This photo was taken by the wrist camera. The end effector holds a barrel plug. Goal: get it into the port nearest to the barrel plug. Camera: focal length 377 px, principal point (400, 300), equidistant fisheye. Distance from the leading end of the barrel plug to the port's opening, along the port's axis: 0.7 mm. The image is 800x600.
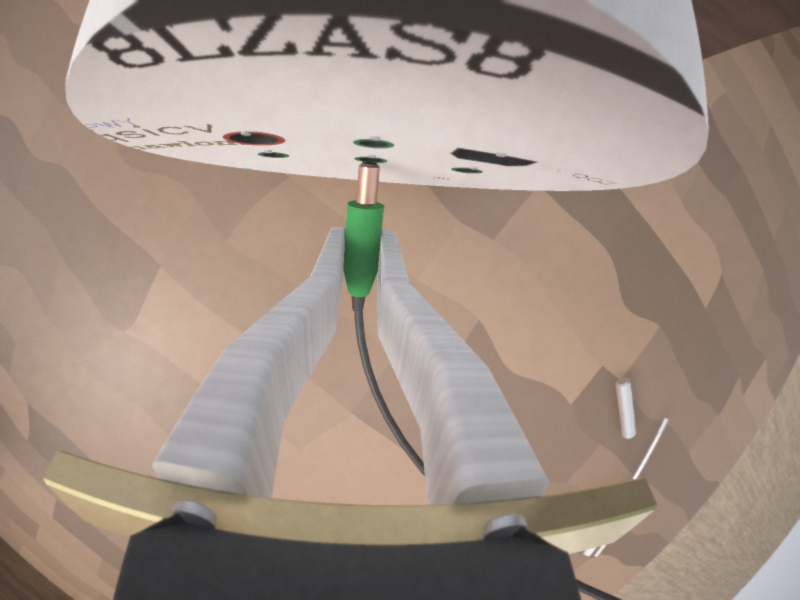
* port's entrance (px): (370, 159)
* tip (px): (369, 163)
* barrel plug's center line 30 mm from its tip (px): (360, 270)
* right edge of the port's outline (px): (382, 160)
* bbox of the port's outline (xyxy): [358, 157, 382, 162]
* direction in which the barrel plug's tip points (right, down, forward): [0.11, -0.87, -0.48]
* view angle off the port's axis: 79.6°
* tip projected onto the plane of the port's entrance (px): (370, 160)
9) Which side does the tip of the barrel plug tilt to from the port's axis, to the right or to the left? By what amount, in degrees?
right, 0.4°
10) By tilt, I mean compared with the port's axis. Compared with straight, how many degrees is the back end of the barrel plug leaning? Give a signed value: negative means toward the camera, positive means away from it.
+18.2°
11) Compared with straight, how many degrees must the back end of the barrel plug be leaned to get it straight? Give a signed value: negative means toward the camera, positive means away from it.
-18.2°
